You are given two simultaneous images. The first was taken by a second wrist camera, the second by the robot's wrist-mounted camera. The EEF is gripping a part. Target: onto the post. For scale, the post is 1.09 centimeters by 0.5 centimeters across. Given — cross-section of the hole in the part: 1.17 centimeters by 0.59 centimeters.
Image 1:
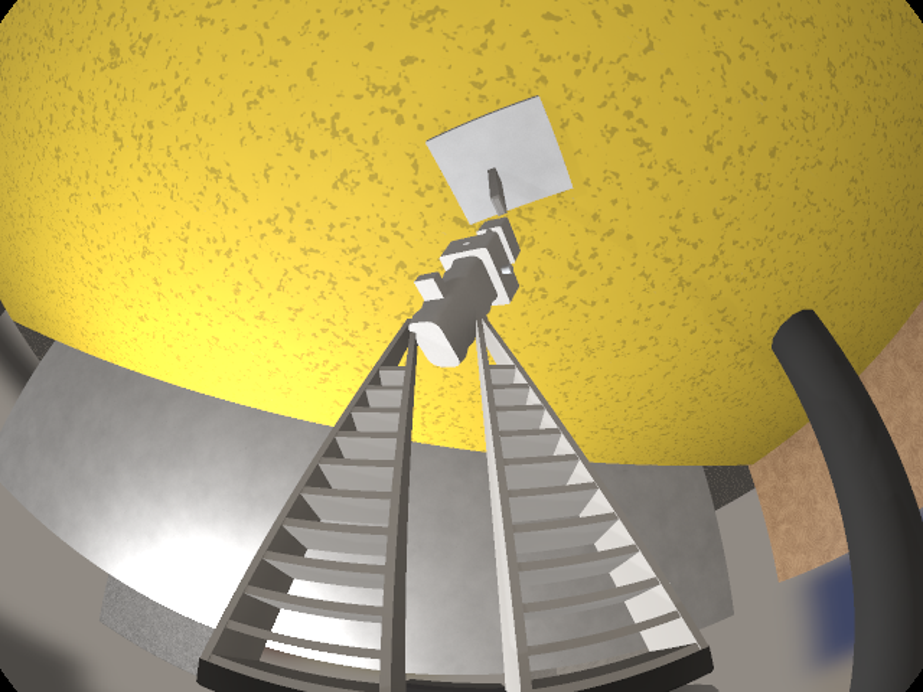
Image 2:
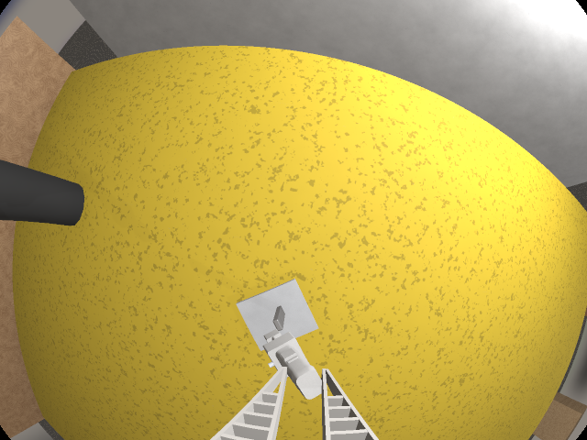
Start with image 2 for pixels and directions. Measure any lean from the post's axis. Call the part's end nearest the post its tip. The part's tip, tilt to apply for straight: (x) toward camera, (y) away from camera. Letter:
x
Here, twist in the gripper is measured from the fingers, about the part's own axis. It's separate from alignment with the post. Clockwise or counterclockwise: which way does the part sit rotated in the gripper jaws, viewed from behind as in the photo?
Counterclockwise
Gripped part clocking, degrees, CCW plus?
+28°
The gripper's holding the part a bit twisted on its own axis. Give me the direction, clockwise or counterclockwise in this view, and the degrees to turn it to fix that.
Clockwise, 28°
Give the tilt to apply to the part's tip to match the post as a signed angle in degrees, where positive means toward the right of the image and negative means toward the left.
+20°
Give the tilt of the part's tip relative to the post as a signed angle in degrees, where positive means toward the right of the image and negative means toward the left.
-20°
